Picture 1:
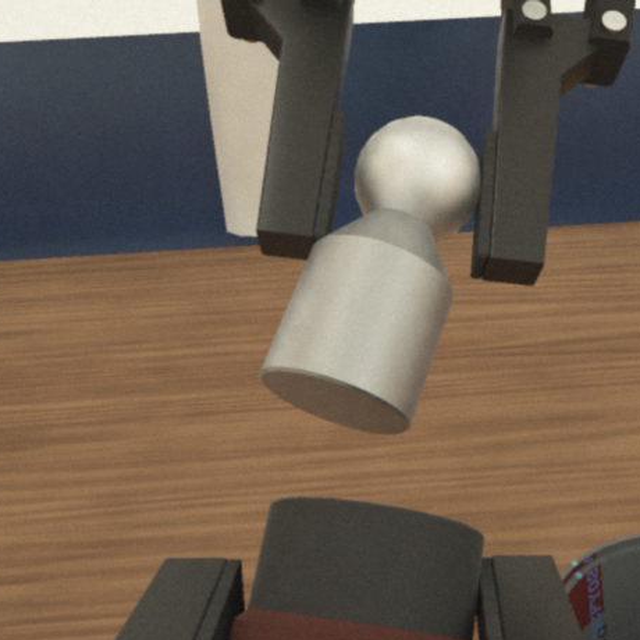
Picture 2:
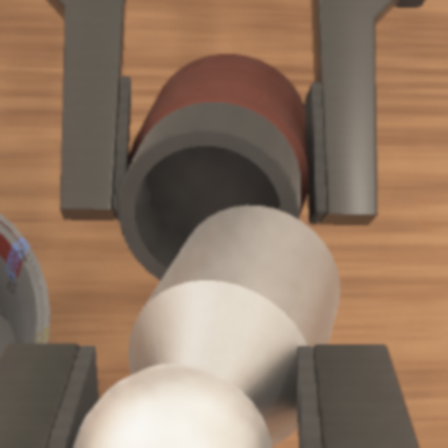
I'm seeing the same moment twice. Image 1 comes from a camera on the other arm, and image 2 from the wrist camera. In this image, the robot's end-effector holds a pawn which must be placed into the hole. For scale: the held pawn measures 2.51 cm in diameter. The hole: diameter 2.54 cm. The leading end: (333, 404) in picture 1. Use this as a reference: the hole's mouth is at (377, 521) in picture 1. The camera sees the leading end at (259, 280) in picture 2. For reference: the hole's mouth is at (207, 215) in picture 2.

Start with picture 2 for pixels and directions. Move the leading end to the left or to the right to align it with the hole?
Left

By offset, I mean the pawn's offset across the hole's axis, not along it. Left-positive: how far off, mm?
-10.1 mm

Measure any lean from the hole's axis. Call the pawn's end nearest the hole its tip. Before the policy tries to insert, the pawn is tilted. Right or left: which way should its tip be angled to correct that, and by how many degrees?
Left, 9 degrees

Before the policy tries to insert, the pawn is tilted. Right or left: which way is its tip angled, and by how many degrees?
Right, 9 degrees

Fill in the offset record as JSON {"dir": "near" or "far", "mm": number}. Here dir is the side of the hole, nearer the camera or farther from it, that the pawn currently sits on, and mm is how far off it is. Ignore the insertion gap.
{"dir": "far", "mm": 0.8}
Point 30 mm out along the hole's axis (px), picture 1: (408, 332)
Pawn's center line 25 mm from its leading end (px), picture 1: (385, 269)
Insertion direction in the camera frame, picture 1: [-0.14, 0.92, -0.38]
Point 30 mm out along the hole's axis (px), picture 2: (184, 308)
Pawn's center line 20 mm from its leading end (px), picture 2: (226, 353)
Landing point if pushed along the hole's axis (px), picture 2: (264, 230)
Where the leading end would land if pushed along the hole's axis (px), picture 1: (312, 513)

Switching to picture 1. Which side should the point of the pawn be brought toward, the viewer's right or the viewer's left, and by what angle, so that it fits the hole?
The viewer's right, 9°

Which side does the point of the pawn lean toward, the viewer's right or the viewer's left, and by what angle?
The viewer's left, 9°

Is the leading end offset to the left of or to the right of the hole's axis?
Left

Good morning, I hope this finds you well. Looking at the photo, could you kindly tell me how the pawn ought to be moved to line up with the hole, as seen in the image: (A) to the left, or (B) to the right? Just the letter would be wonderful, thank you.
B
